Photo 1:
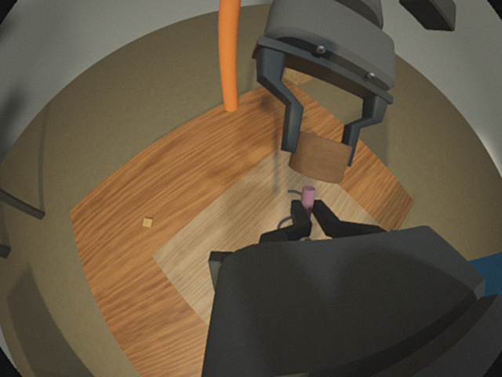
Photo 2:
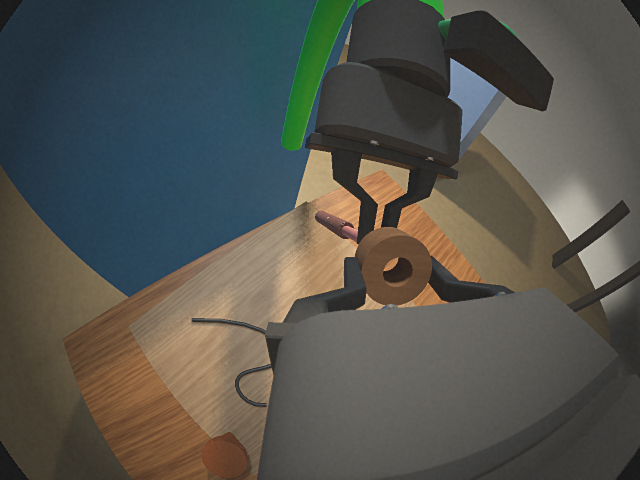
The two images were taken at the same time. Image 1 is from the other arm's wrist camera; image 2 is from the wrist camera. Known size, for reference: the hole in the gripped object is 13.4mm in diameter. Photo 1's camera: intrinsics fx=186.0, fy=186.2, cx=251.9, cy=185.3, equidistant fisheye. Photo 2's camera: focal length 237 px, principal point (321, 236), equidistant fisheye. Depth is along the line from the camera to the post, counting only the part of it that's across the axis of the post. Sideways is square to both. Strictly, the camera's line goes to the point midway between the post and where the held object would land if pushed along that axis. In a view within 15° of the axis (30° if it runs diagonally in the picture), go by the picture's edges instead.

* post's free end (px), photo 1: (309, 188)
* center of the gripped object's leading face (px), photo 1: (314, 172)
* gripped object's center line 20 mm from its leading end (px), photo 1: (324, 138)
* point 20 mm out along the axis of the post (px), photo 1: (312, 153)
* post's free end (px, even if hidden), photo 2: (383, 251)
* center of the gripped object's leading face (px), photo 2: (385, 258)
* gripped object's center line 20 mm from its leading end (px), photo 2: (398, 272)
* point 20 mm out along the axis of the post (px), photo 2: (402, 262)
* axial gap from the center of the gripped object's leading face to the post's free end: 8.9 mm
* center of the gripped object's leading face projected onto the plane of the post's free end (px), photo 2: (378, 253)
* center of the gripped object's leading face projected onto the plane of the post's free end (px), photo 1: (312, 187)

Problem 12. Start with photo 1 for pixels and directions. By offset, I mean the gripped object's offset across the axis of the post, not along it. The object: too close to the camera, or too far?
Too far

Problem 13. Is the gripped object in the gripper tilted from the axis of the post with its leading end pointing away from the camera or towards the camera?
towards

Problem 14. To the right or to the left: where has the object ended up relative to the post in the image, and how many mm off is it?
To the right, 2.2 mm

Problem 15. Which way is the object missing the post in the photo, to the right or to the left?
It's missing it to the right.

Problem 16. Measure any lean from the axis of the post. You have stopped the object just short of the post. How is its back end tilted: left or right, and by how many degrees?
Right, 10°

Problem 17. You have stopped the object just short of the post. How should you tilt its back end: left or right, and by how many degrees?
Left, 10°

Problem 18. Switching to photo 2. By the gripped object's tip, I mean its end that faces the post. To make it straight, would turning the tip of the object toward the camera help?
Yes

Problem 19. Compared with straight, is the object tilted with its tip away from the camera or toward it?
It's tilted with its tip away from the camera.
